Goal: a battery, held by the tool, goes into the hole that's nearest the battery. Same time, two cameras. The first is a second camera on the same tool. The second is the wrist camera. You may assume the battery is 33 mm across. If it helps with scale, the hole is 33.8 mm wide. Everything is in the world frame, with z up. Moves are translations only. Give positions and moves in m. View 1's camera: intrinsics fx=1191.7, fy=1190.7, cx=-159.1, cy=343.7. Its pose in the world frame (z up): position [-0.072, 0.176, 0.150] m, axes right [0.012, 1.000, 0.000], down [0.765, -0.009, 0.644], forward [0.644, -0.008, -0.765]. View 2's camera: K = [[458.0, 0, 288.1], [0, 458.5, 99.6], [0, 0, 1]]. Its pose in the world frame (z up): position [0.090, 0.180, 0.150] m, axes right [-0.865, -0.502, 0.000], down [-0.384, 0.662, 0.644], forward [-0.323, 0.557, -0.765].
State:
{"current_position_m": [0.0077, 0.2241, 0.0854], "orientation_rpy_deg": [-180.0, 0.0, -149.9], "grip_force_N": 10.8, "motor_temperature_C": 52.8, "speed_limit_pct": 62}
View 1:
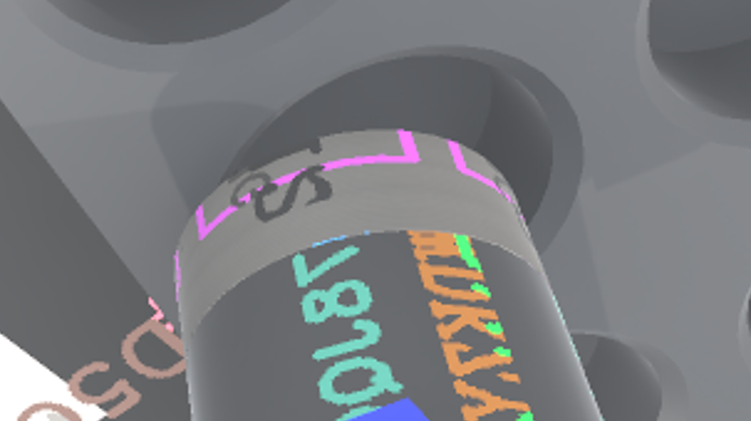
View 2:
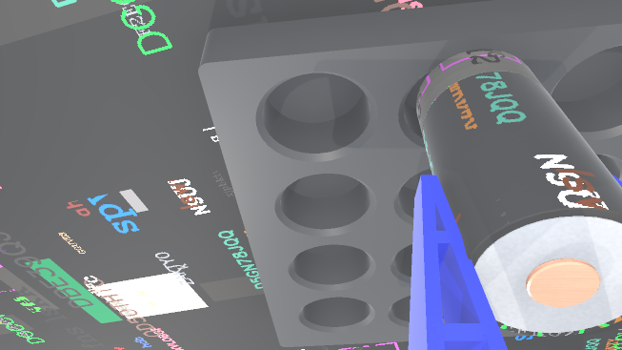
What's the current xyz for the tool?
[0.0077, 0.2241, 0.0854]
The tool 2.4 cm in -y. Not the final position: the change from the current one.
[0.0000, -0.0240, 0.0000]
